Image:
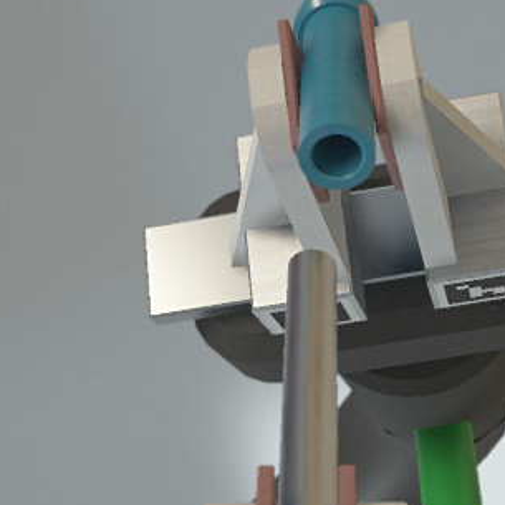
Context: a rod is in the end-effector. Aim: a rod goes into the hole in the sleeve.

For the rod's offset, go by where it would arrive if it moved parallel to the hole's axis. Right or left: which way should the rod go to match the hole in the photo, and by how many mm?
Right, 3 mm

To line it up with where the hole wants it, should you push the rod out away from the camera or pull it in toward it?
Pull in

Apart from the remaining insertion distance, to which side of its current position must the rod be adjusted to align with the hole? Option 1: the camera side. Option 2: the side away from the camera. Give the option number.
1

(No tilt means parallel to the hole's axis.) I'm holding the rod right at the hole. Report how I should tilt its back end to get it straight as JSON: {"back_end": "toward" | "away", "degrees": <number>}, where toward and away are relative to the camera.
{"back_end": "toward", "degrees": 3}

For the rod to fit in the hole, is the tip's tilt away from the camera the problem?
No
